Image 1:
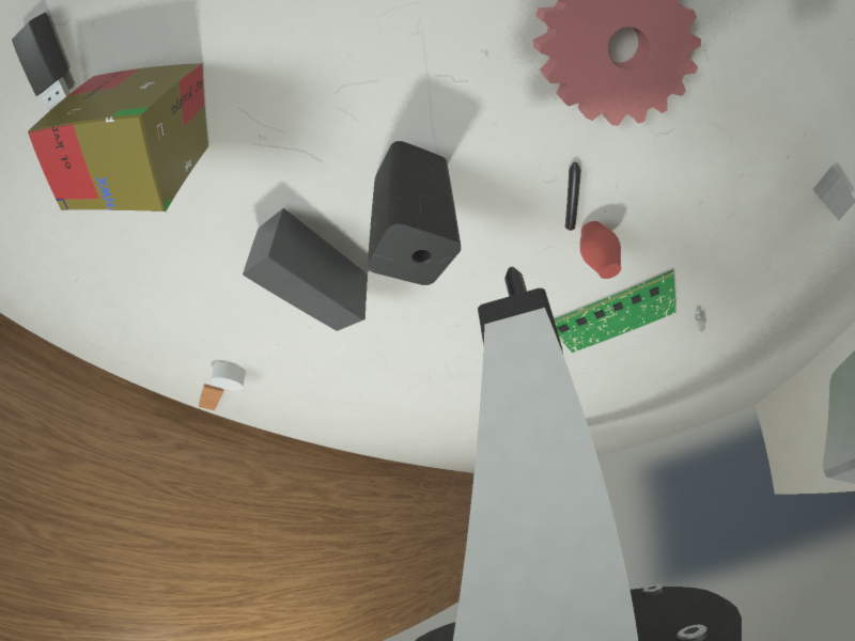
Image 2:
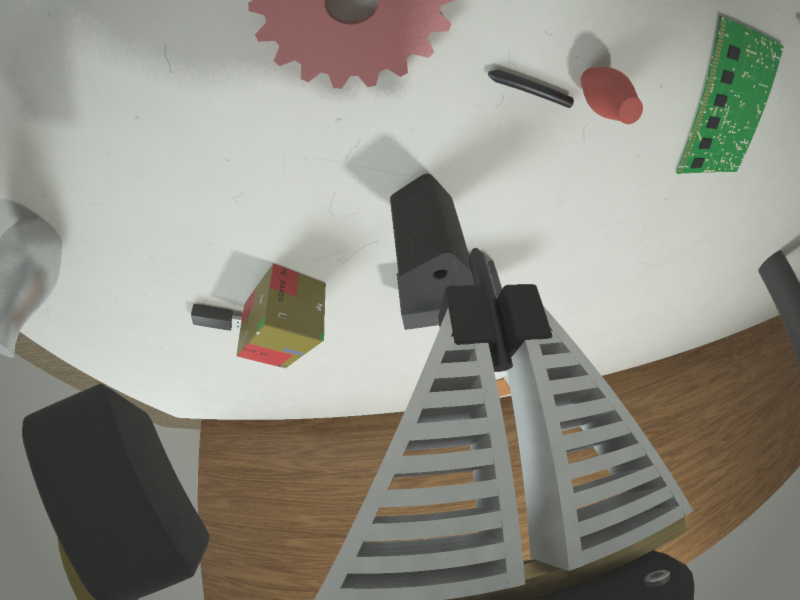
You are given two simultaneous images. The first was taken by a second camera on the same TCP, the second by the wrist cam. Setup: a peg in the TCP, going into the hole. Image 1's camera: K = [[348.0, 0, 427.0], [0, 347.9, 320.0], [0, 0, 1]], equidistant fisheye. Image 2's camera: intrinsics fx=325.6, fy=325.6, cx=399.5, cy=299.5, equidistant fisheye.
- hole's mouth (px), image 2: (440, 274)
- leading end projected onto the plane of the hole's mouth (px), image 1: (505, 244)
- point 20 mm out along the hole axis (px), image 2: (450, 323)
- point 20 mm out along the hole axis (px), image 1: (425, 314)

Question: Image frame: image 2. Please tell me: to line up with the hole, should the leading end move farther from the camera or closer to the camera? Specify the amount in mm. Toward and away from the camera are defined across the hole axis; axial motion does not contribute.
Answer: farther, 21 mm
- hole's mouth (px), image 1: (421, 256)
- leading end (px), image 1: (511, 269)
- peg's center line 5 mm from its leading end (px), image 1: (515, 283)

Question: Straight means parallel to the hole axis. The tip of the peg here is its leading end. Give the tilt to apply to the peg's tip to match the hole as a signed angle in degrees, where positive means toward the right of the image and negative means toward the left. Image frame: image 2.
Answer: -2°

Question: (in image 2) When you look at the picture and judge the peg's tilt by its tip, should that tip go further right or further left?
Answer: The tip should go further left.
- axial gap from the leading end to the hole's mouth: 9 mm

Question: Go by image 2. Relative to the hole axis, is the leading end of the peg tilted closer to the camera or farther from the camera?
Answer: farther

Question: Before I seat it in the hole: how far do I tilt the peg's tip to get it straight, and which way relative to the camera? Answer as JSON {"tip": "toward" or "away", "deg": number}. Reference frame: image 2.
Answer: {"tip": "toward", "deg": 2}
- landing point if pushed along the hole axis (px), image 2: (468, 227)
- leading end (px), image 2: (475, 250)
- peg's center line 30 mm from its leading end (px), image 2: (497, 343)
